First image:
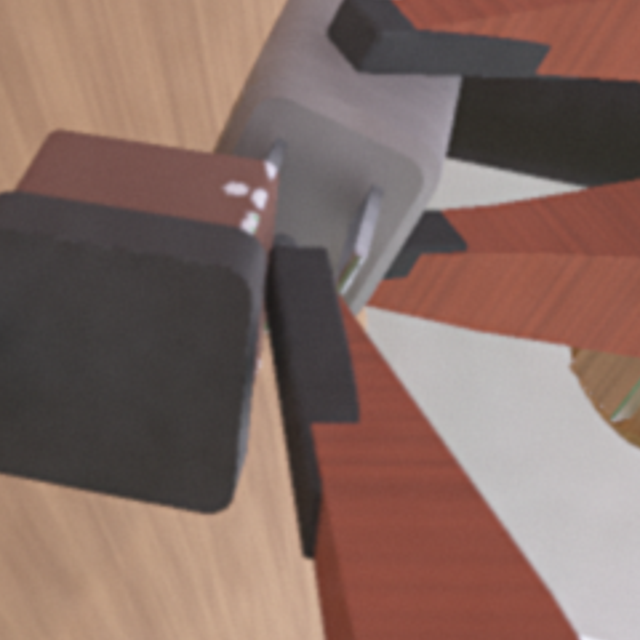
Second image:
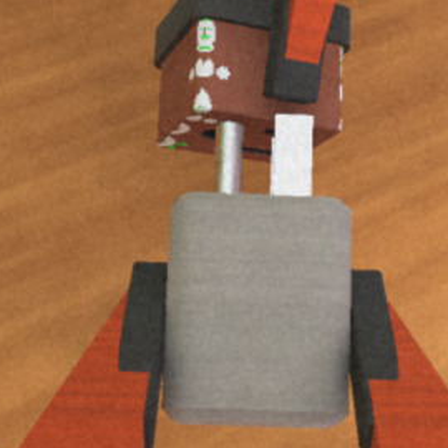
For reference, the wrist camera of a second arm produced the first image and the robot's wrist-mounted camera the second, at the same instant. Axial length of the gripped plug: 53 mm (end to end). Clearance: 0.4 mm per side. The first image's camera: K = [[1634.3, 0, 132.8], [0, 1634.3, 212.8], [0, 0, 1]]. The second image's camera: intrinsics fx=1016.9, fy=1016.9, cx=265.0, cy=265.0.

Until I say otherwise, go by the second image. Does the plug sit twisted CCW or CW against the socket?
It sits twisted 20° CCW.
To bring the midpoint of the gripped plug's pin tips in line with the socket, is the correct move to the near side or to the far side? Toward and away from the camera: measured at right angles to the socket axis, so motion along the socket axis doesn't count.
far side
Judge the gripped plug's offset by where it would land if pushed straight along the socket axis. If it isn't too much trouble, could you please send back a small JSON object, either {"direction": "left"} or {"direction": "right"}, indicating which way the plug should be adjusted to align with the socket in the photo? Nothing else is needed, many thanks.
{"direction": "left"}
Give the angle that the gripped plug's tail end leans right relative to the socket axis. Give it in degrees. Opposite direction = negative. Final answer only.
0
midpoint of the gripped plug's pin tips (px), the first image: (279, 281)
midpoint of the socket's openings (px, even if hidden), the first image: (156, 252)
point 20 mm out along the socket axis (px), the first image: (193, 168)
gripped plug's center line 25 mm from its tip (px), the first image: (315, 175)
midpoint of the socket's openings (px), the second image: (246, 139)
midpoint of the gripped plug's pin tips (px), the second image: (262, 125)
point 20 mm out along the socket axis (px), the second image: (242, 241)
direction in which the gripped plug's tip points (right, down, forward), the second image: [0.03, -0.98, 0.19]
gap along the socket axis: 1.7 mm
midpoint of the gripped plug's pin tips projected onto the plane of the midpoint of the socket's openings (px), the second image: (263, 116)
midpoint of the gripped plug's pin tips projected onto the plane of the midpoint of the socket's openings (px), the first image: (276, 289)
